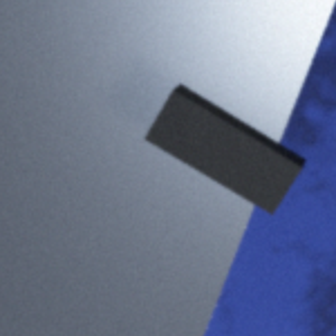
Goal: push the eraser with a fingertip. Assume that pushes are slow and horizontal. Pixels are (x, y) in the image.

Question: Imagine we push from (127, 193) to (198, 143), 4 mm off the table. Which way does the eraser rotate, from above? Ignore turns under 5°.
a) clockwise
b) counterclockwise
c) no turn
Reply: a
